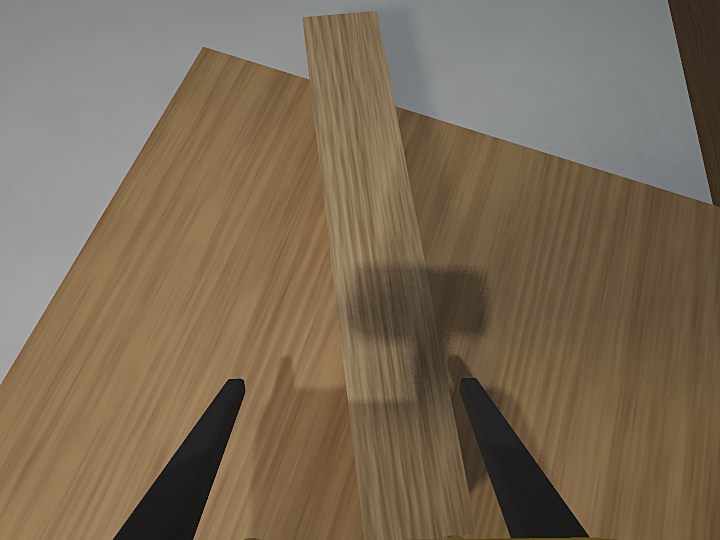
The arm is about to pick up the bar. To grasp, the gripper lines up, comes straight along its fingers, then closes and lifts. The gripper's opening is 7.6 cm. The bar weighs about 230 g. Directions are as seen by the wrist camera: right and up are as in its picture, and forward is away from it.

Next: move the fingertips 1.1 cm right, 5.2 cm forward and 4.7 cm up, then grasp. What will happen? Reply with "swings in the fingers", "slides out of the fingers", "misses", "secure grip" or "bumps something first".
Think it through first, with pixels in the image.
Open fingertips: [300, 256] and [454, 257]
Their height above the table: 2.8 cm
Way in: clear.
The fingers overlap it by 0.8 cm from their tips.
Width at the pads: 4.5 cm
Once gripped, the pads press on it about 10° from head-on.
Weight: about 230 g
Center of mass: [371, 237]
The pads can hold that.
Answer: secure grip

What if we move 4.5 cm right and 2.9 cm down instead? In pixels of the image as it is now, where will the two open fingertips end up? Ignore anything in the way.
[372, 467] and [585, 466]

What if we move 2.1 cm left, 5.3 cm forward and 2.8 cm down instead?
[234, 408] and [388, 407]

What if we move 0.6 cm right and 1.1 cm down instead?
[261, 416] and [476, 415]

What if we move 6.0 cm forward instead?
[280, 349] and [429, 349]

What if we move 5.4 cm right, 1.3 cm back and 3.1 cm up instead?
[402, 300] and [638, 300]

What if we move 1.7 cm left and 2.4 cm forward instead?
[222, 368] and [405, 367]

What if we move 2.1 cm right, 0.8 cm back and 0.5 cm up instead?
[301, 379] and [529, 378]
